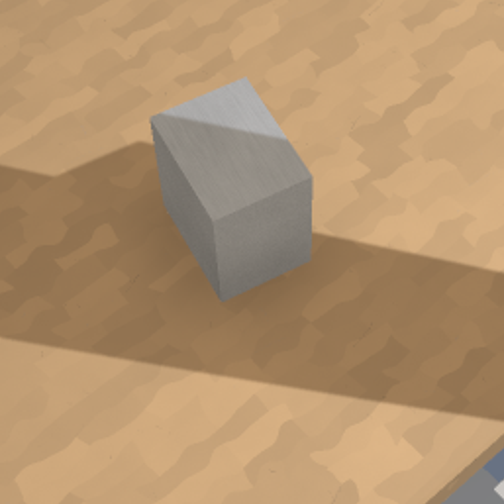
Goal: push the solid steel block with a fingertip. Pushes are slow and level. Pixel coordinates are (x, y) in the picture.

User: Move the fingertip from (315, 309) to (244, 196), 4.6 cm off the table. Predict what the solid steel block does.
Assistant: It slides along with almost no turn.
